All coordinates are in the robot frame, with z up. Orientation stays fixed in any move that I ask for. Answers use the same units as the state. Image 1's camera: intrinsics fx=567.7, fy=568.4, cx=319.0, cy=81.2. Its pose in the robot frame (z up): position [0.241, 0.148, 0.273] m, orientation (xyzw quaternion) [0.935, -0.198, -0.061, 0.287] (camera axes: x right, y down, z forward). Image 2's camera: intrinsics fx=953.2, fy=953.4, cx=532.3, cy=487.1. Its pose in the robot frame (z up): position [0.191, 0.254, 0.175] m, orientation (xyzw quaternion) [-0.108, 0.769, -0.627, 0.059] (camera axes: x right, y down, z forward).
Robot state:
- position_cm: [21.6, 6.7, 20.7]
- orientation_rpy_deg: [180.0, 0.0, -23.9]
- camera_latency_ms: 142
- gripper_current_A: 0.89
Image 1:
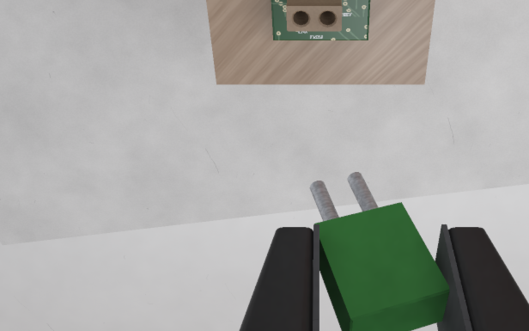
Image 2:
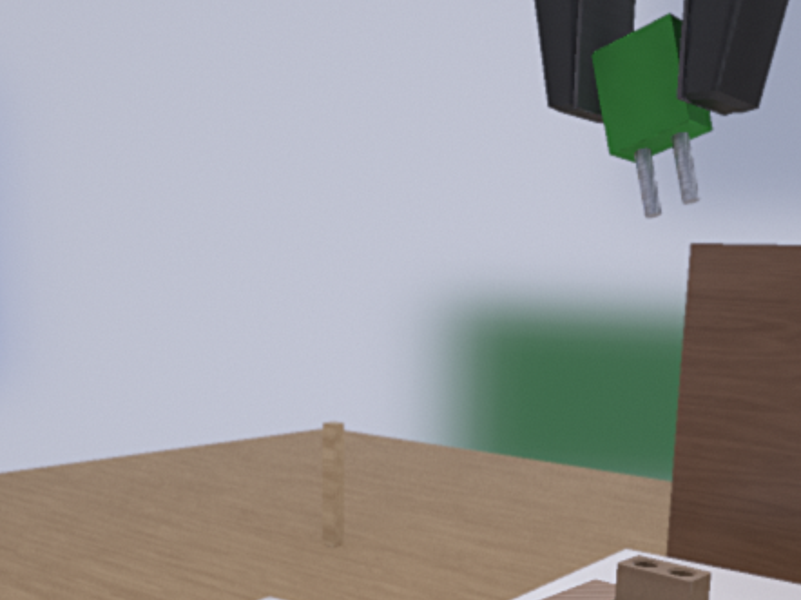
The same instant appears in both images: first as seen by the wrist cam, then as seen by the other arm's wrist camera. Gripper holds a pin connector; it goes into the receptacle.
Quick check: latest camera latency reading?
142 ms
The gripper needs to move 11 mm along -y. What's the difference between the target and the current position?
[0.0, -1.1, 0.0]
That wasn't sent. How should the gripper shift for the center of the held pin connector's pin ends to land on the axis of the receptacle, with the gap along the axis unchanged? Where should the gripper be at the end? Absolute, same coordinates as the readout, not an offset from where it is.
[21.2, 7.1, 20.7]
